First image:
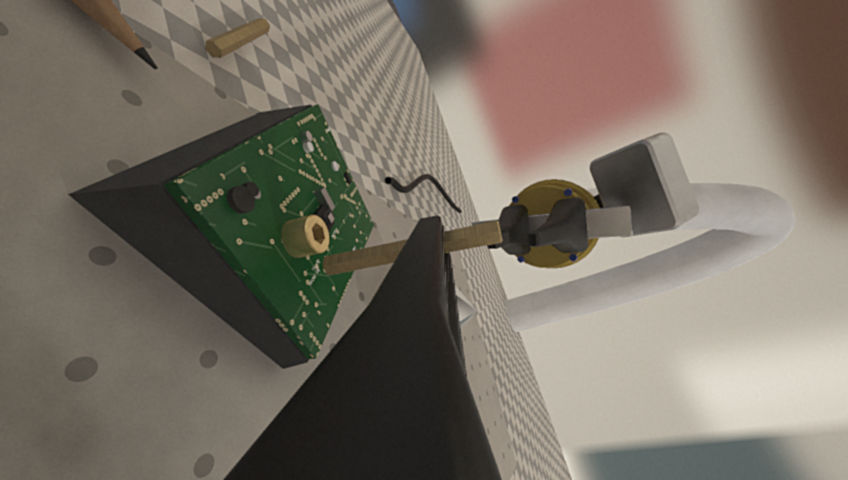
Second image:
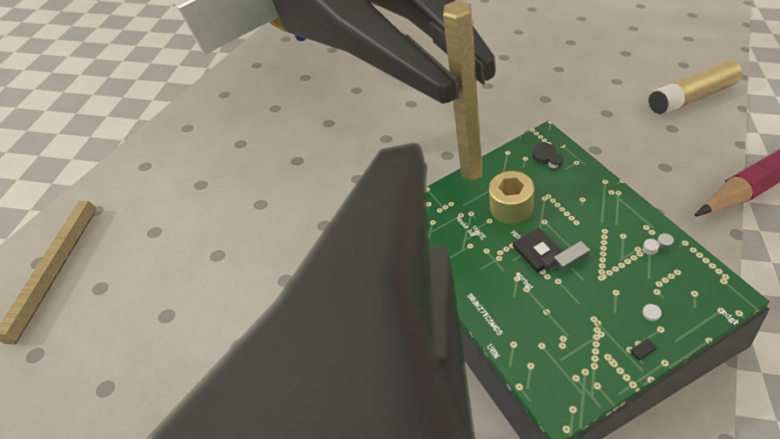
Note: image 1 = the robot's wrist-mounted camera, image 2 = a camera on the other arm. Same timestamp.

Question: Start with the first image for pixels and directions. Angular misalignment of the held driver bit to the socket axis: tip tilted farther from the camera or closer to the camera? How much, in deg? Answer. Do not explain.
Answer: 0°

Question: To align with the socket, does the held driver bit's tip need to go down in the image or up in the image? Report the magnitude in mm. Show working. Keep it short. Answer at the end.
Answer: Tip at (327, 265), socket at (318, 233)
Gap along the axis ≈ 3.1 mm
Pushed straight in, it lands at (319, 267)
Its miss has a component of 33.3 px down in the image
Scale that way ≈ 3.12 px/mm
Offset = 33.3 / 3.12 = 10.7 mm
=> 10.7 mm up

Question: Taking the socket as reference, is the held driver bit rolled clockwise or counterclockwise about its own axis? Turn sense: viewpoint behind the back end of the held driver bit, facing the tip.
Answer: Counterclockwise

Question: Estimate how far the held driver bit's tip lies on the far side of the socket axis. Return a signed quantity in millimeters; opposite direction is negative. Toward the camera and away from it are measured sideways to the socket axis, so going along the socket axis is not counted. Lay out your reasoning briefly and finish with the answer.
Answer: The first image: tip at (327, 265), socket at (318, 233)
The second image: tip at (472, 173), socket at (511, 186)
Let g be the gap along the axis, d the offset away from the first image's camera, and s the offset downward in the first image
s ≈ 10.7 mm
In the first image it looks 0.2 mm out along the axis: 0.84 g + 0.54 d - 0.03 s = 0.2
In the second image it looks 4.1 mm out along the axis: 0.66 g - 0.75 d - 0.08 s = 4.1
Solving: g = 3.1 mm, d = -3.9 mm
=> -3.9
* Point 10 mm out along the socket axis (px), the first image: (345, 227)
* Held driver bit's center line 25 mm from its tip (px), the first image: (402, 250)
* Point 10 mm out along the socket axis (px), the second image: (510, 162)
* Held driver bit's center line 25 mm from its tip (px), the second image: (466, 106)
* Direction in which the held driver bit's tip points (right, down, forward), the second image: [0.17, 0.62, 0.77]
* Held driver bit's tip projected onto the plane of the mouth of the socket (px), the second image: (472, 180)
